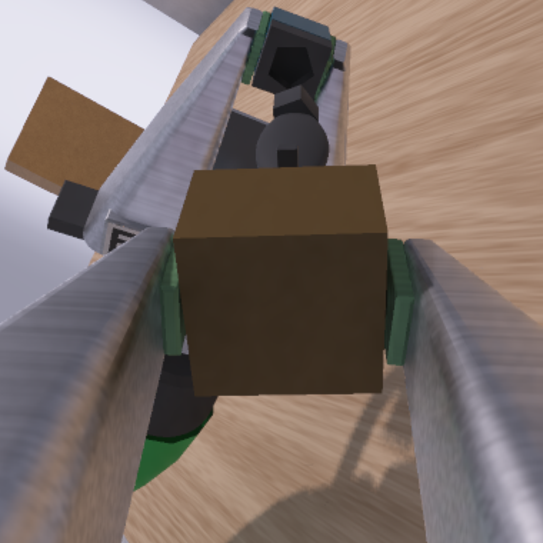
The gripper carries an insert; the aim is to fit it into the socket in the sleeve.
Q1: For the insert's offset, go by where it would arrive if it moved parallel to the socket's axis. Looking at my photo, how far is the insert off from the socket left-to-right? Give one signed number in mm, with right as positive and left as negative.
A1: +1 mm
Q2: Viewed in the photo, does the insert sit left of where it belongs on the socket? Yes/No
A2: No
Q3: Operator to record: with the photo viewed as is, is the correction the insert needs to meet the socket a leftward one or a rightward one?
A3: Leftward
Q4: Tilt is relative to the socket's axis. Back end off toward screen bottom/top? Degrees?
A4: Toward screen bottom, 2°
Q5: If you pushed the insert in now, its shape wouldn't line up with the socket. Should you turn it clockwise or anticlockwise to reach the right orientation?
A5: Turn it clockwise.
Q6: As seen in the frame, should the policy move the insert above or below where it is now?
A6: Above
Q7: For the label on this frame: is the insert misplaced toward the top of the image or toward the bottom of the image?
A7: Bottom
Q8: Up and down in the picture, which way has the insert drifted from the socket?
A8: Down
